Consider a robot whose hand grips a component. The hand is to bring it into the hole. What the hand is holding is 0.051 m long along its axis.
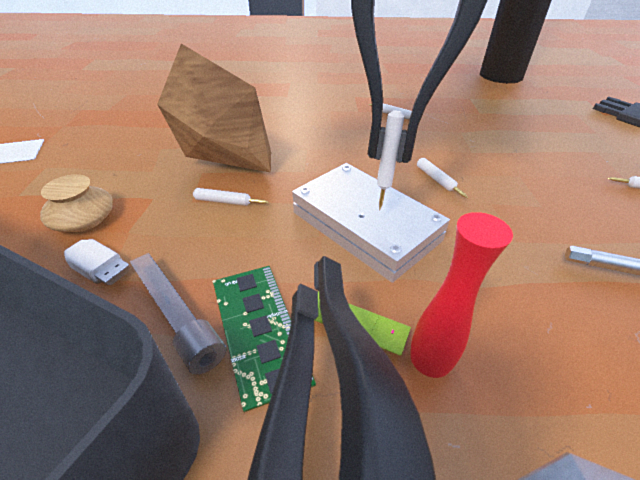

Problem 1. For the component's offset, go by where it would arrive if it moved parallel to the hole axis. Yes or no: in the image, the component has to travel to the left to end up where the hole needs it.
Yes
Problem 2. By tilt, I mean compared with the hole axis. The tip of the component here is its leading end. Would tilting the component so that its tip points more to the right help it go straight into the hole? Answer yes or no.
yes
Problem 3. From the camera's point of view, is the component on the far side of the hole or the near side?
The near side
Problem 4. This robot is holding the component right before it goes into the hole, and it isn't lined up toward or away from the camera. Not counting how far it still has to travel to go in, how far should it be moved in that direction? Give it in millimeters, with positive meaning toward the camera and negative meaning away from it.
-6 mm
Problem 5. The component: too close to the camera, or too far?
Too close
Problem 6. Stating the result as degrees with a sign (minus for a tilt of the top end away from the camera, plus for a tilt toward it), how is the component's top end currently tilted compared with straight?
-14.8°
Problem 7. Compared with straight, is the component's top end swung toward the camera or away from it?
The top end is swung away from the camera.
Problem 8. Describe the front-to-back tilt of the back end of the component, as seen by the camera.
Leaning away from the camera
